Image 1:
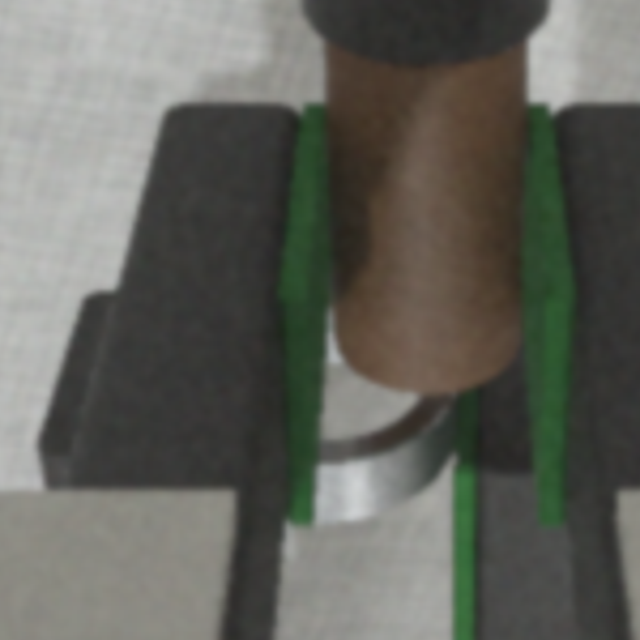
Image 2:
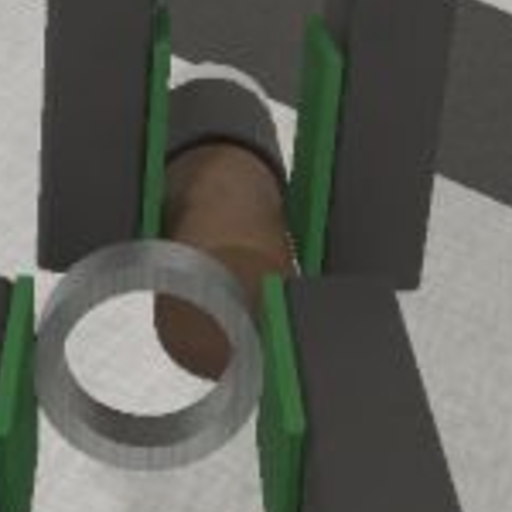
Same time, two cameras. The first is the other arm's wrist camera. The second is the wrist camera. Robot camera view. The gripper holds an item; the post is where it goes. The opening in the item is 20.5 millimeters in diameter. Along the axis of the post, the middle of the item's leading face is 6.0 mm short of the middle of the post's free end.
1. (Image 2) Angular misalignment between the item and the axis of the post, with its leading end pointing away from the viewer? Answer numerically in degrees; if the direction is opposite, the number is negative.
0
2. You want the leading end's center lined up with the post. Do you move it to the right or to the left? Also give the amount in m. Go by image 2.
right, 0.010 m
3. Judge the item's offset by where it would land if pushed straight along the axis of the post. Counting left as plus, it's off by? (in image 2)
10 mm
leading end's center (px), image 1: x=328, y=370
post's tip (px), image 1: x=427, y=330
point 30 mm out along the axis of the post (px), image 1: x=427, y=548
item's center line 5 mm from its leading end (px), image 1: x=330, y=407
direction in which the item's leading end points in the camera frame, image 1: [0.00, -0.89, -0.46]
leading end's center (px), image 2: x=148, y=340
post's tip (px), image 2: x=229, y=315
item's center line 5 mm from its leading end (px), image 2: x=148, y=360
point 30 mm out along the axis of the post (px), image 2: x=244, y=442
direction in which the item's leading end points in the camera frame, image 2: [-0.01, -0.35, 0.94]
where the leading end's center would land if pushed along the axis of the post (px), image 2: x=148, y=318
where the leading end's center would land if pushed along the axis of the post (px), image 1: x=327, y=324
